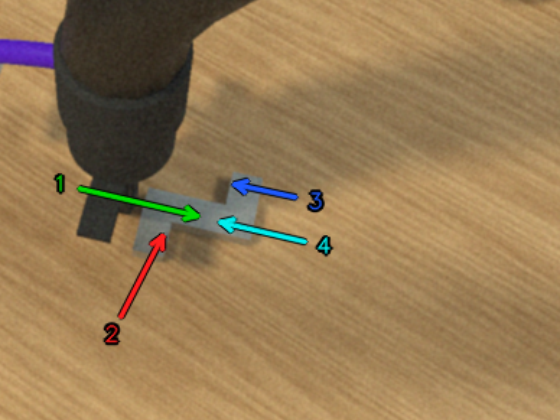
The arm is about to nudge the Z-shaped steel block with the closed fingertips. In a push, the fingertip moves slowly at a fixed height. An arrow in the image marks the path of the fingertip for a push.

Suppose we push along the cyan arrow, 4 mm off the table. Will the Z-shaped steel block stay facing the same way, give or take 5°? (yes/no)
yes
